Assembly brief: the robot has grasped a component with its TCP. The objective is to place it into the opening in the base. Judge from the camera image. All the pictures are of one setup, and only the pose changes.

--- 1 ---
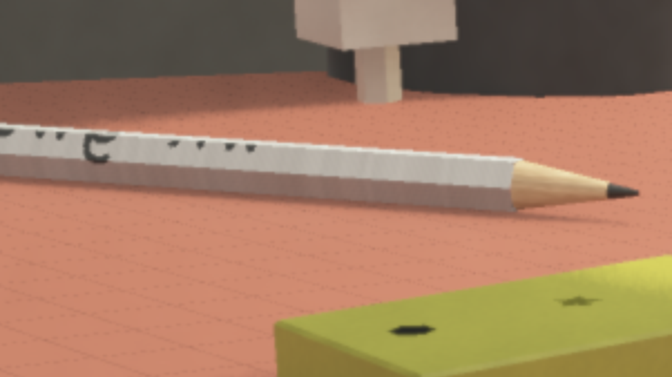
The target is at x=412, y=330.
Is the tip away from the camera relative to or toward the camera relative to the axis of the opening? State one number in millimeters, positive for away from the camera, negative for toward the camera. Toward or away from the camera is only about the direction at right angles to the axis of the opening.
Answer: -0.6
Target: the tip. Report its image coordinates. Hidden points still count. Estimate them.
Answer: x=379, y=100
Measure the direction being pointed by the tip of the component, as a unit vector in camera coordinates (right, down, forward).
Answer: [0.03, 0.94, 0.33]

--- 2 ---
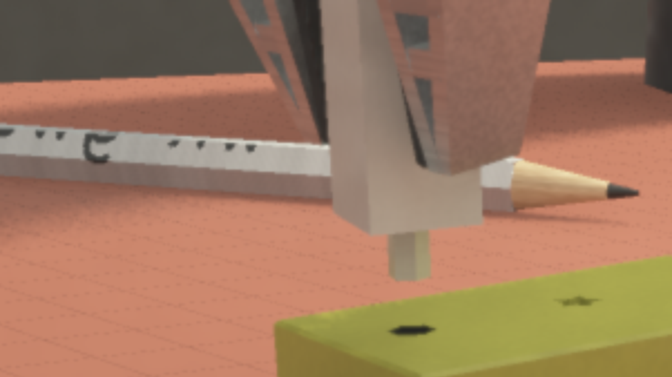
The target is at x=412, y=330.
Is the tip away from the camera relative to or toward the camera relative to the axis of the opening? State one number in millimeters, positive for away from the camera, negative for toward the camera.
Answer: 1.9
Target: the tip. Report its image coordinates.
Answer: x=410, y=277
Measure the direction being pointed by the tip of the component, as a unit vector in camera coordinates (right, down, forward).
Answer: [0.02, 0.94, 0.35]

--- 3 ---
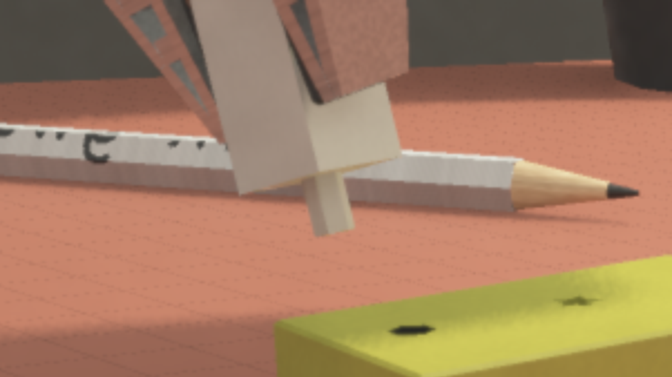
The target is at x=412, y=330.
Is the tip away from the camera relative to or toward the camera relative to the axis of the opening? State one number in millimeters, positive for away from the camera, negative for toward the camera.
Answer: 7.1
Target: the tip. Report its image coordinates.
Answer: x=335, y=233
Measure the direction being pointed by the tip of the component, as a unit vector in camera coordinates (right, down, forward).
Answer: [0.23, 0.96, 0.14]

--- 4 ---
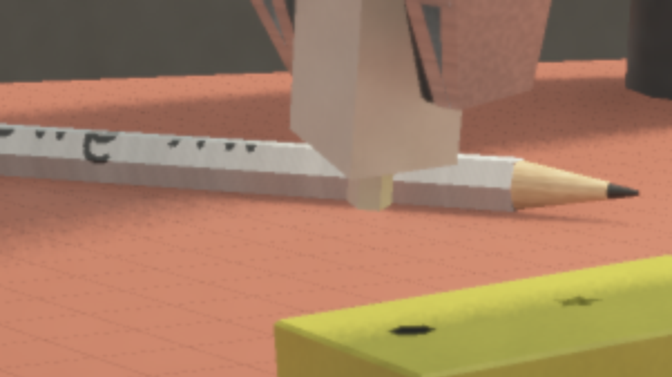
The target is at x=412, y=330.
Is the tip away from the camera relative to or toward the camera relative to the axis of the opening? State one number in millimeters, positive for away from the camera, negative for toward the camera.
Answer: -2.0
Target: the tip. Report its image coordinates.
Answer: x=369, y=202
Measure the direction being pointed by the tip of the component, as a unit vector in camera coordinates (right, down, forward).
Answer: [-0.12, 0.83, 0.54]

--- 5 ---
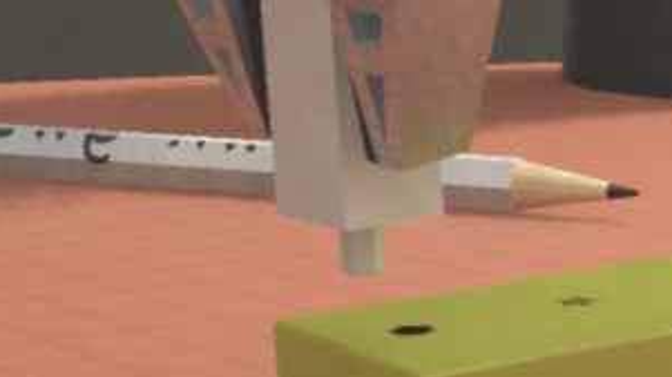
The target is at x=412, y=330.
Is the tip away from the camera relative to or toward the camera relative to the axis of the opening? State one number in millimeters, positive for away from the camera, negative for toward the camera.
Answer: 2.6
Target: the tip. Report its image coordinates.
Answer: x=364, y=273
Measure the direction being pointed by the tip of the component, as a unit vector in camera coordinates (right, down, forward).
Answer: [0.03, 0.94, 0.33]

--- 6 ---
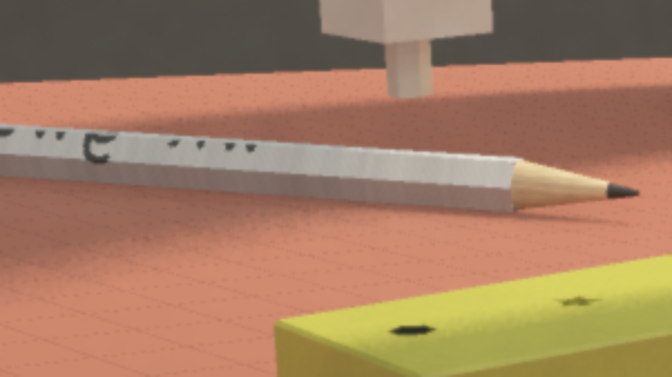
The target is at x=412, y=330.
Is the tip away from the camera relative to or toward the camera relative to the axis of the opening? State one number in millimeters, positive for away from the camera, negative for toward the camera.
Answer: -2.9
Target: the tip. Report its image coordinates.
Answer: x=410, y=95
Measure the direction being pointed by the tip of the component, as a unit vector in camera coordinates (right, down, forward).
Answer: [0.03, 0.94, 0.33]

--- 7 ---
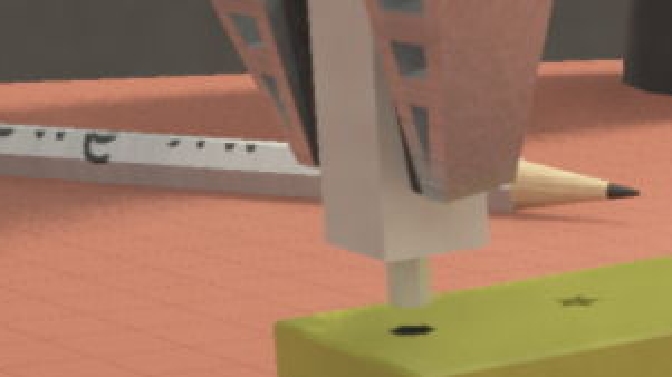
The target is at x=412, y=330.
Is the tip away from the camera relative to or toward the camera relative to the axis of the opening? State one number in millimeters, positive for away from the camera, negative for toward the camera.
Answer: 0.0
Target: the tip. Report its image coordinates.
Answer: x=410, y=303
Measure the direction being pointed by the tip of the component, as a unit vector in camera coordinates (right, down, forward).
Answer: [0.03, 0.94, 0.33]

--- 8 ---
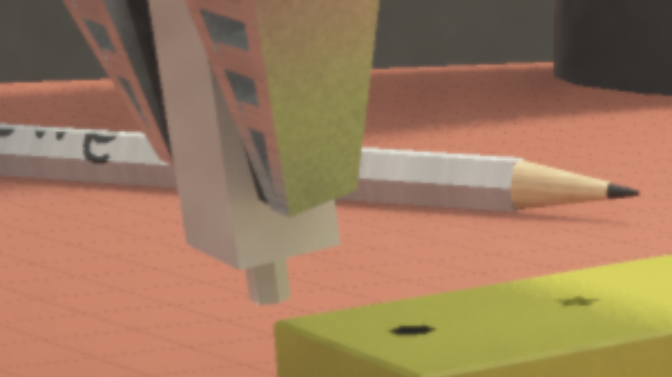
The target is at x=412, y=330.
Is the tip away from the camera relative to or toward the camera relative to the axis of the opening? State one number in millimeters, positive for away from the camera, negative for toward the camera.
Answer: 11.3
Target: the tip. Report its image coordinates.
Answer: x=270, y=299
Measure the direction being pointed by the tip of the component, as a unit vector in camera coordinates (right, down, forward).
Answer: [0.07, 0.90, 0.43]
